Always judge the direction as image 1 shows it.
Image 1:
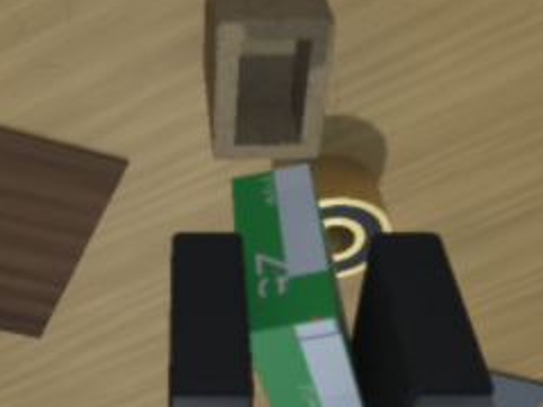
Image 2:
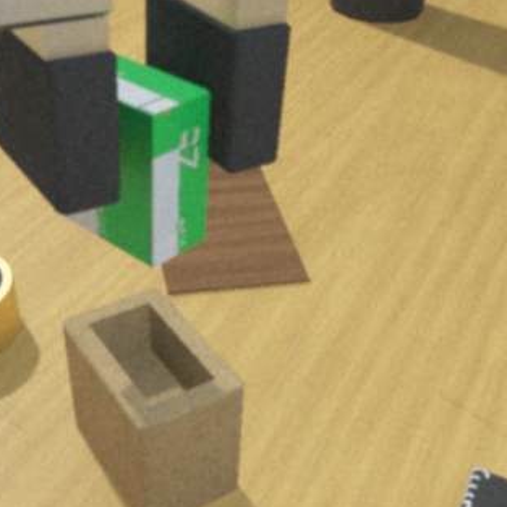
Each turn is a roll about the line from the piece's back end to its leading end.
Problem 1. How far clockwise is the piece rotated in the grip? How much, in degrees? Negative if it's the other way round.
-16

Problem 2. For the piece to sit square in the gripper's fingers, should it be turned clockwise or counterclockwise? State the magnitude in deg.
clockwise, 16°
